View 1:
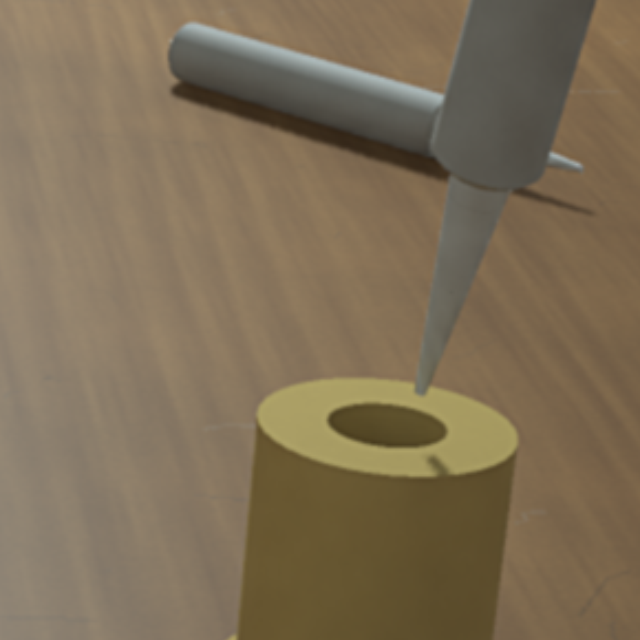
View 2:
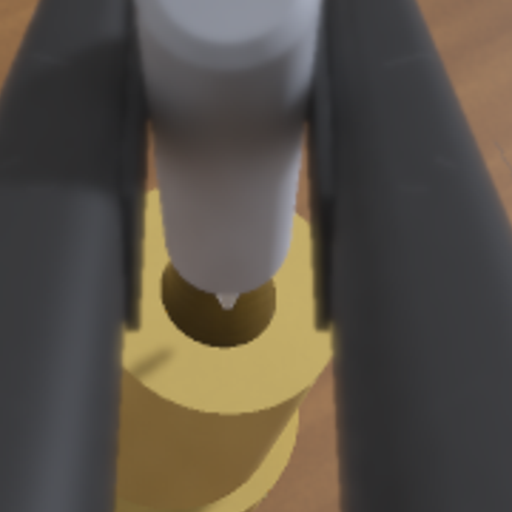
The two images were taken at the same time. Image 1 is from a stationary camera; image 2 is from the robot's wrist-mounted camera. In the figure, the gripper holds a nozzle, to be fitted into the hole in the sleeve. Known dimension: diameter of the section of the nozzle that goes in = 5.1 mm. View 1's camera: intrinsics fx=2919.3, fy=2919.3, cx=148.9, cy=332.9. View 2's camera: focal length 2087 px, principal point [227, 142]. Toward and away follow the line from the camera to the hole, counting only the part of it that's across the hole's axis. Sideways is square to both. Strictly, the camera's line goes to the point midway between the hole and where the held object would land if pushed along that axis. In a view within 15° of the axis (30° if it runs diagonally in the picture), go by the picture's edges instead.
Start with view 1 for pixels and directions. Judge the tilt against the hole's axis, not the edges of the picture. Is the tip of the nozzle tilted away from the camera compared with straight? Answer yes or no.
yes
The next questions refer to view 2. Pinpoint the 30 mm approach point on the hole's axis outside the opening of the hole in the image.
[307, 116]
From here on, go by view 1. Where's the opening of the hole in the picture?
[387, 425]
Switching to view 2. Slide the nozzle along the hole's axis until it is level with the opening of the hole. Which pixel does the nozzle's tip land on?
[218, 320]
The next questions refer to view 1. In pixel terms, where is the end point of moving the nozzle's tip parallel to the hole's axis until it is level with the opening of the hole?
[415, 432]
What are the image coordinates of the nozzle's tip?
[420, 392]
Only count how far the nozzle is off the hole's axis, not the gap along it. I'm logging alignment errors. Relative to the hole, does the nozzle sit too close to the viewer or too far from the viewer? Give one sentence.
It sits too close to the viewer.
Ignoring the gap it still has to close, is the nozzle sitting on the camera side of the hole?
Yes
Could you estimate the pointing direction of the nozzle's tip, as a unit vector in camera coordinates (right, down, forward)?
[-0.17, 0.79, 0.59]
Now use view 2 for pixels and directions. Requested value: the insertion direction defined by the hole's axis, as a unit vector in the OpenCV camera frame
[-0.21, 0.48, 0.85]
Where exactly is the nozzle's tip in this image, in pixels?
[227, 303]
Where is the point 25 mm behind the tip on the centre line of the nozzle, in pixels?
[227, 227]
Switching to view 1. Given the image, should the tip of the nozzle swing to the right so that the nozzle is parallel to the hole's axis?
Yes
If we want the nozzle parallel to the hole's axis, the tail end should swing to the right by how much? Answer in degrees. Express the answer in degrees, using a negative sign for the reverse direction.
-8
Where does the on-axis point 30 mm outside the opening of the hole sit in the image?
[425, 71]
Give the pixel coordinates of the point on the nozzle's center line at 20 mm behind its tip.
[477, 191]
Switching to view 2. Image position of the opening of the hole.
[218, 293]
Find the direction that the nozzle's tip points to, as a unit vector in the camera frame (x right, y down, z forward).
[0.00, 0.29, 0.96]
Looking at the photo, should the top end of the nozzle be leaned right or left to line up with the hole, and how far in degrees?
Right, 6°
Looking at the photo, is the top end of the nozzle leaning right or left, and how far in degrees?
Left, 6°
